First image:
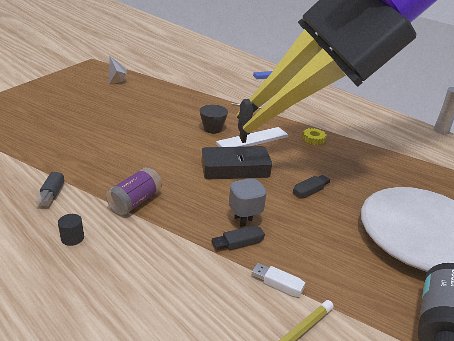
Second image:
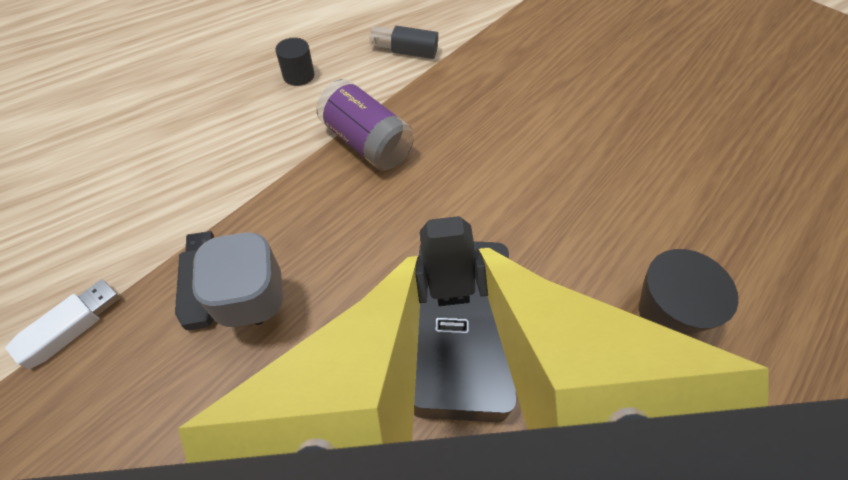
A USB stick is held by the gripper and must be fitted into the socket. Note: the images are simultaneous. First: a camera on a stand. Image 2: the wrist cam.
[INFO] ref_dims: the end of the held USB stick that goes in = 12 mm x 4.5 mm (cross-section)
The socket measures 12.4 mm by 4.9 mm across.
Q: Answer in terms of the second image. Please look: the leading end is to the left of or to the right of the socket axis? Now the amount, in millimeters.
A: Left, 1.0 mm
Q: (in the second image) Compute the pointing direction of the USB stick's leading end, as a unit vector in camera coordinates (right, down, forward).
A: [0.10, 0.54, 0.84]
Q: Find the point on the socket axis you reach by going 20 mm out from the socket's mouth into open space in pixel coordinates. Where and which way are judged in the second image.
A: (455, 305)
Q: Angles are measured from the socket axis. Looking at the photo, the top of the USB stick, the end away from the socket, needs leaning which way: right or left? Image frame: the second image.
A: right
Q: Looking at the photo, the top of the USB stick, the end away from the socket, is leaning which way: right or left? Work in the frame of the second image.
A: left
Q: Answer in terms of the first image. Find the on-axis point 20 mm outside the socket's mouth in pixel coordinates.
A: (242, 142)
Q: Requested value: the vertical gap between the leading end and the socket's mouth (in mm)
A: 24.7 mm
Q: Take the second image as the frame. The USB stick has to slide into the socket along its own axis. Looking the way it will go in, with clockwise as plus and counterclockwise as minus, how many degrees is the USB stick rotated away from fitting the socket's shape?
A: -7°
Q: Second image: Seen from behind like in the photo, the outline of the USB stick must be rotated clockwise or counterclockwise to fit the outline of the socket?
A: clockwise
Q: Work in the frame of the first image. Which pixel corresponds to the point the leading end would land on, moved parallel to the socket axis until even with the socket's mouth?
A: (240, 158)
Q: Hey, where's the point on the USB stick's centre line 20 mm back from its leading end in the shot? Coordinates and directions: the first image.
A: (244, 124)
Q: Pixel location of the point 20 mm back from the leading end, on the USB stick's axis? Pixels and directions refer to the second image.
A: (450, 274)
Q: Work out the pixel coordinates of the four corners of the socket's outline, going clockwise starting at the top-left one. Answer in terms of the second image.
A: (437, 319), (466, 320), (466, 331), (437, 330)
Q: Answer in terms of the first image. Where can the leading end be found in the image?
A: (242, 139)
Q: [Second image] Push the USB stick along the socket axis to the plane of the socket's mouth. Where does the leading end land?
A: (449, 325)
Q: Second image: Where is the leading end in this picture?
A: (453, 299)
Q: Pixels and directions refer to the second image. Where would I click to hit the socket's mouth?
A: (452, 325)
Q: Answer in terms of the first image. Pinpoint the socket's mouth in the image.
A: (240, 158)
